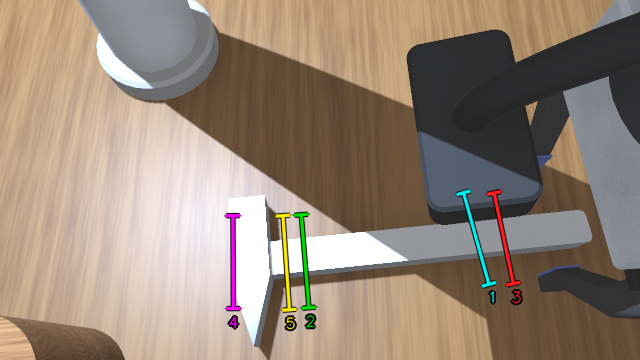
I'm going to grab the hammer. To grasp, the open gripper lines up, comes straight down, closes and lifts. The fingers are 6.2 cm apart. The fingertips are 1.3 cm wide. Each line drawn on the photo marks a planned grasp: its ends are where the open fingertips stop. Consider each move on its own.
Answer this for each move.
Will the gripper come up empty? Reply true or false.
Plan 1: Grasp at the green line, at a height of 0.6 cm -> false
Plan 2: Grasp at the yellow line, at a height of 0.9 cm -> false
